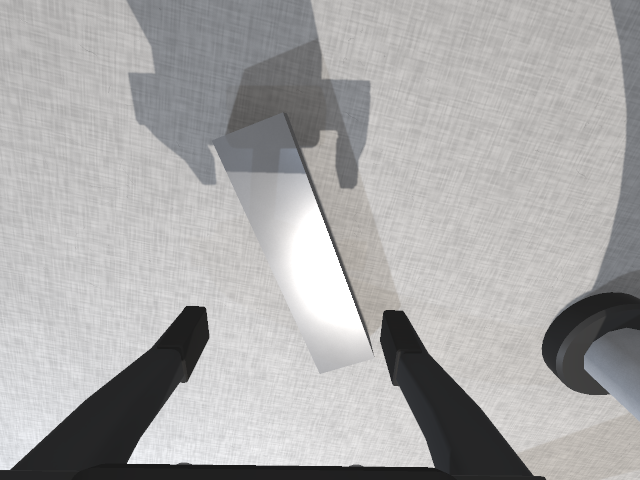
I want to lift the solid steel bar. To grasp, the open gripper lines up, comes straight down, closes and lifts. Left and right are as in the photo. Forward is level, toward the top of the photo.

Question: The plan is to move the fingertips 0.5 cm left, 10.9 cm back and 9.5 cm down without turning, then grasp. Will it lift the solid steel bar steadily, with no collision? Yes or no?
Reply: No

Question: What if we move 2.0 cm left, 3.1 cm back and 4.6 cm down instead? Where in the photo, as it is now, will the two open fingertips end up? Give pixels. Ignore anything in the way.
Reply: (205, 319) and (330, 321)

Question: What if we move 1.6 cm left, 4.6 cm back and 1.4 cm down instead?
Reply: (197, 380) and (339, 382)

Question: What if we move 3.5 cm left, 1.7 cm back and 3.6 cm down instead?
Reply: (170, 309) and (305, 311)

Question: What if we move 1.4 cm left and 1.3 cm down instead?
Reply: (186, 306) and (346, 309)
